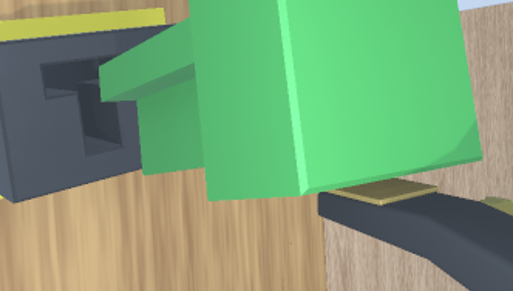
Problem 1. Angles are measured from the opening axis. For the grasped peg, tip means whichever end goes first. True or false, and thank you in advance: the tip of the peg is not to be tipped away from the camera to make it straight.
True
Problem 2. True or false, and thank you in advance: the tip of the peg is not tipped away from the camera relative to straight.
False
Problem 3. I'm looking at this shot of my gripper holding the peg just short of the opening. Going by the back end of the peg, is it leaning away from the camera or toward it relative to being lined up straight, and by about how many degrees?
Toward the camera, 4°
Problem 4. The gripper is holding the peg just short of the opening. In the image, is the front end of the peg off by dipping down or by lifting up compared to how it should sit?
down
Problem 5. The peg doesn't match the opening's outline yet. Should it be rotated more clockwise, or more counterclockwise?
It should be rotated more counterclockwise.
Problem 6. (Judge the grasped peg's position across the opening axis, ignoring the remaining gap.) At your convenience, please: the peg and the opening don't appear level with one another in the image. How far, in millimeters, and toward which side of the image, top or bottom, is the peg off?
Toward the bottom, 1.9 mm
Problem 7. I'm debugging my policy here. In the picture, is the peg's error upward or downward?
Downward
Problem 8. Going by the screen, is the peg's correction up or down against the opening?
The correction is up on the screen.
